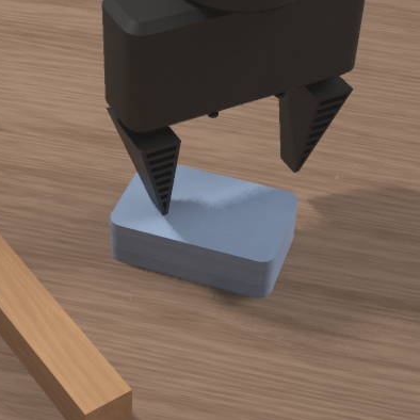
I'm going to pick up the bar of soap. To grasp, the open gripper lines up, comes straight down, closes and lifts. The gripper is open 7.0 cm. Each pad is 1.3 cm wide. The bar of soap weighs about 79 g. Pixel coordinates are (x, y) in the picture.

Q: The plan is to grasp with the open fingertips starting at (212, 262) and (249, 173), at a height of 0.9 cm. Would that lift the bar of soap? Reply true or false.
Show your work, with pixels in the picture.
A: Way in: a finger hits the bar of soap at (226, 242).
Answer: false
